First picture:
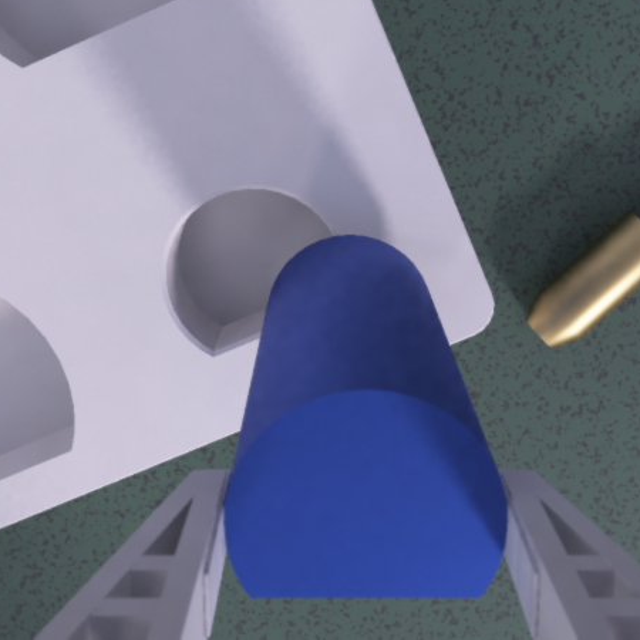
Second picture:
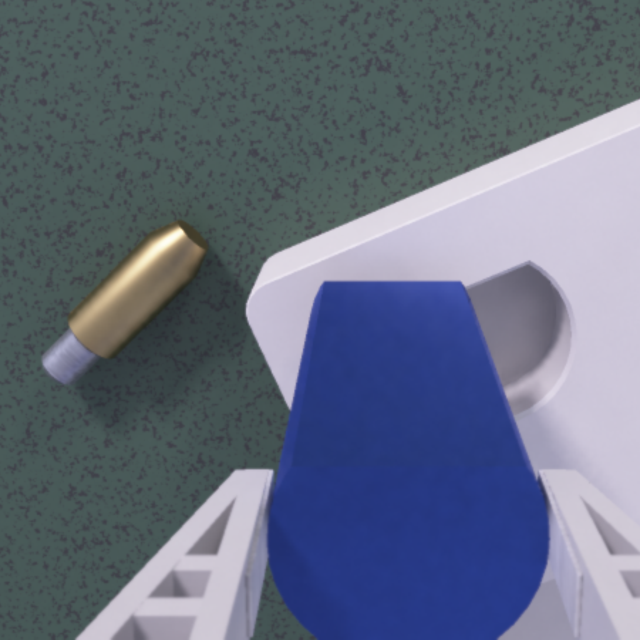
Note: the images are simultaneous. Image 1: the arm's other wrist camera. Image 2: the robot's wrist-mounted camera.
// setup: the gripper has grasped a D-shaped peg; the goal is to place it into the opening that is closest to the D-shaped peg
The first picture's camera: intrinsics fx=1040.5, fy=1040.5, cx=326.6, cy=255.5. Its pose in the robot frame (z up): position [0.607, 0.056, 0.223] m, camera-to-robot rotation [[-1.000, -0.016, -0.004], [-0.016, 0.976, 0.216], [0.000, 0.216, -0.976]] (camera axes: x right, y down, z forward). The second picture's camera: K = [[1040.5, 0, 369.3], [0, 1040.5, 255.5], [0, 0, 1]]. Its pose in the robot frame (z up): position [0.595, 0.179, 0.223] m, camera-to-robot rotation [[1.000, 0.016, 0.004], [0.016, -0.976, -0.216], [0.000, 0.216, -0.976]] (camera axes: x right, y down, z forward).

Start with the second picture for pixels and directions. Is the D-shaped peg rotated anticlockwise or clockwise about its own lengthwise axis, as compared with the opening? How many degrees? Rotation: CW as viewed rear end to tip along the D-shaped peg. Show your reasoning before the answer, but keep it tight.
Across its tip, its midline runs from (310, 326) to (474, 326)
Matched to the opening, that would run from (317, 357) to (468, 295)
So it's rolled about 23° clockwise
So: 23° clockwise
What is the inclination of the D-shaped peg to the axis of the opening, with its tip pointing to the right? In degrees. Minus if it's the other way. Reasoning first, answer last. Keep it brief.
Tip at (392, 326)
50 mm back along its center line: (398, 411)
If it were straight, that would be at (398, 411)
The difference has a component of 0.0 px to the left
At about 5.99 px/mm, that's 0.0 / 5.99 = 0.0 mm
Its rear end leans asin(0.0 / 50) = 0° that way
So: 0
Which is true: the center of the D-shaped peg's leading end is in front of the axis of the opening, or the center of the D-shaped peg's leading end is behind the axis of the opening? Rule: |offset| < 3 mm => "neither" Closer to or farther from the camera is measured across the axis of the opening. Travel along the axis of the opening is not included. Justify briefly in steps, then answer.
The second picture: tip at (392, 326), opening at (484, 340)
The first picture: tip at (349, 315), opening at (254, 277)
Let g be the gap along the axis, d the offset away from the second picture's camera, and s the offset to the right in the second picture
s ≈ -18.9 mm
In the second picture it looks -9.3 mm out along the axis: 0.31 g + 0.94 d + 0.12 s = -9.3
In the first picture it looks 2.3 mm out along the axis: 0.25 g - 0.84 d + 0.48 s = 2.3
Solving: g = 9.7 mm, d = -10.7 mm
So: in front
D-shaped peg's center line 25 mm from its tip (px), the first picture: (352, 351)
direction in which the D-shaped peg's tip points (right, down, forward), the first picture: [0.00, -0.22, 0.98]
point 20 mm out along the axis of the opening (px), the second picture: (494, 369)
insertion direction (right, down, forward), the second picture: [0.00, -0.22, 0.98]
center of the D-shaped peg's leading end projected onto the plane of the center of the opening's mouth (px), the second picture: (391, 314)
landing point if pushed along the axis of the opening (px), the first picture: (348, 304)
